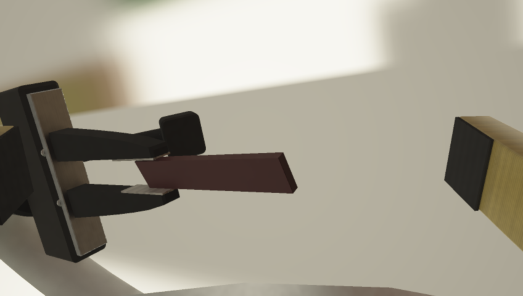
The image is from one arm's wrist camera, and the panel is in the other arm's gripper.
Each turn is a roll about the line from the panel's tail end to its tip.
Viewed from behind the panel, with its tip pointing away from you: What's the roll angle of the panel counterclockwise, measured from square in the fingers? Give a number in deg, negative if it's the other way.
-16

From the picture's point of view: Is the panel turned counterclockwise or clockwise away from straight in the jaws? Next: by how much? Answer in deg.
Counterclockwise, 16 deg

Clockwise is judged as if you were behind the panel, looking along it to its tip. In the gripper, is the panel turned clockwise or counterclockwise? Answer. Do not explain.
Clockwise

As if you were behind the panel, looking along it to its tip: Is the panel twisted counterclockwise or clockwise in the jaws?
Clockwise

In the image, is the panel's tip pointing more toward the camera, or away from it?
Toward
